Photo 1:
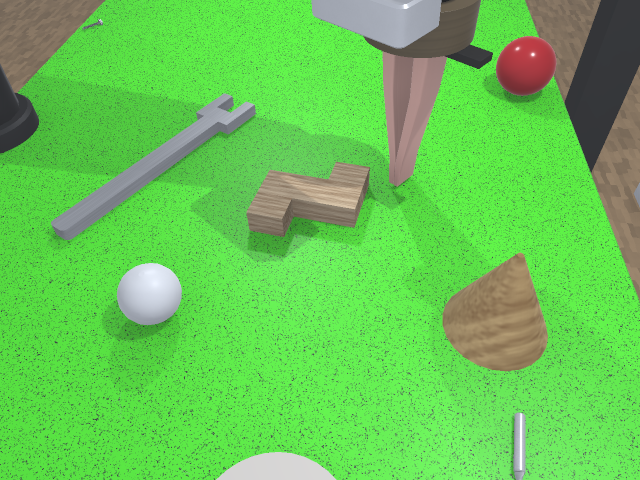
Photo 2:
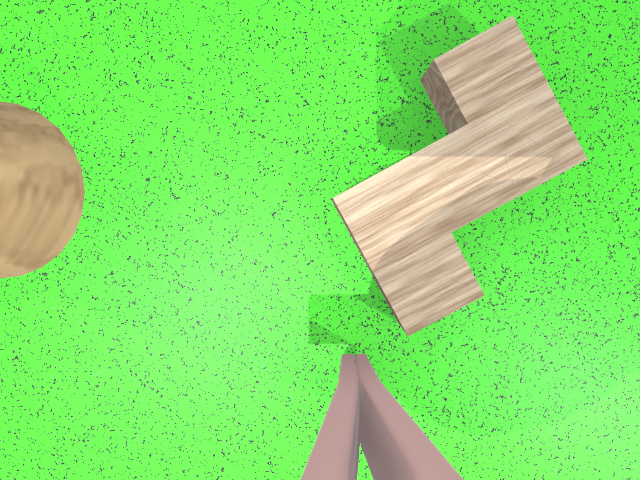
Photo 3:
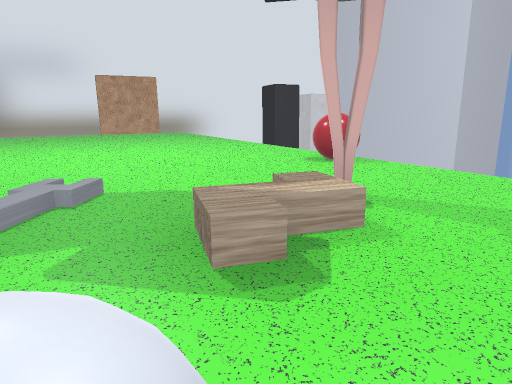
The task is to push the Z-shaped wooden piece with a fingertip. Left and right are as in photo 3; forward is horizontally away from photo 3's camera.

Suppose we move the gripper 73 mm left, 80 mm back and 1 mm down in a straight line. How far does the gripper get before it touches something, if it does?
About 19 mm
